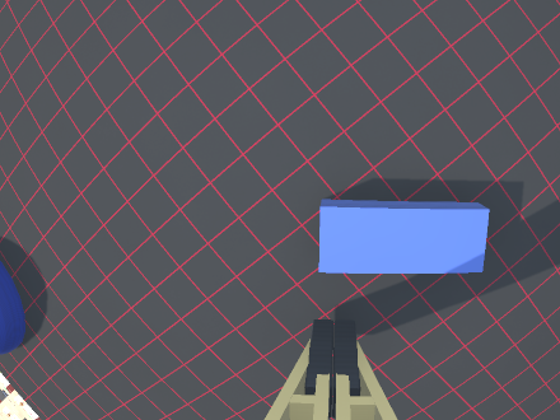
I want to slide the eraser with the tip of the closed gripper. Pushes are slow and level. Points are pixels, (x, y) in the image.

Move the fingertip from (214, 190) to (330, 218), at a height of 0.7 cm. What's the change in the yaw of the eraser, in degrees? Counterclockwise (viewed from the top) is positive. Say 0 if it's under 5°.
0
